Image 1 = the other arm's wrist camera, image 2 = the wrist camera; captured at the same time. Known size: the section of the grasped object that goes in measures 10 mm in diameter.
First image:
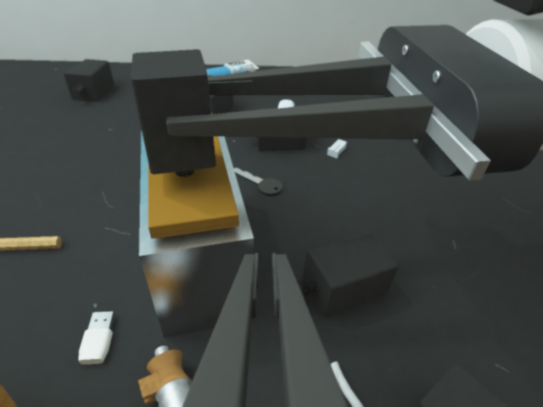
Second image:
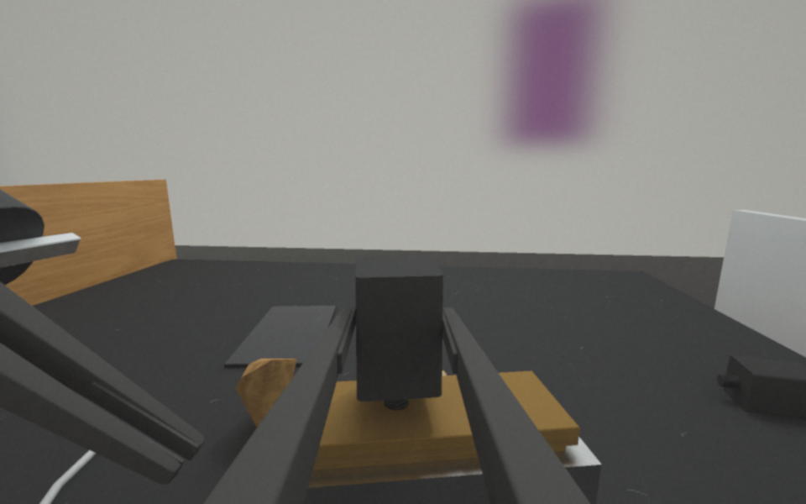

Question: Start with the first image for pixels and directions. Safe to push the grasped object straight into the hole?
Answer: Yes. It's lined up and straight, so slide it straight in.
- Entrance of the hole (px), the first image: x=184, y=171
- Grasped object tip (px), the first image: x=184, y=170
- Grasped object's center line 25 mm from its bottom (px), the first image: x=178, y=130
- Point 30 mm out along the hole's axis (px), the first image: x=177, y=122
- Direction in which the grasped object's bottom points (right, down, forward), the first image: [-0.02, 0.75, 0.66]
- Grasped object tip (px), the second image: x=396, y=402
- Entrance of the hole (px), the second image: x=396, y=402
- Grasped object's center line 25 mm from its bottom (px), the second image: x=396, y=347
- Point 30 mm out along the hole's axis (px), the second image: x=396, y=336
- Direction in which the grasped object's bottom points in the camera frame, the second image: [0.00, 0.98, 0.21]
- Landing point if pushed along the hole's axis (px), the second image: x=396, y=402
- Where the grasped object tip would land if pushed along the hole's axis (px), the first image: x=184, y=171
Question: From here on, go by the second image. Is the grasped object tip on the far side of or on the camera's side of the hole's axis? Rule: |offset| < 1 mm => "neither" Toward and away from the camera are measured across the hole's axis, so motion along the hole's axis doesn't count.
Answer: neither
